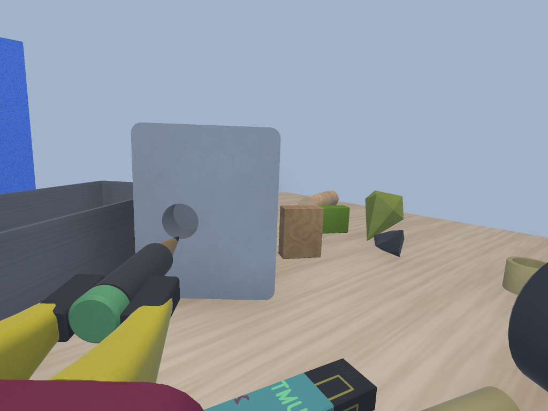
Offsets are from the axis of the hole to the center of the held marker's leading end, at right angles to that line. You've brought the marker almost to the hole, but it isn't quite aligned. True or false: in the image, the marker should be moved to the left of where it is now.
True
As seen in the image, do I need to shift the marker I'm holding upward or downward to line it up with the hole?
upward
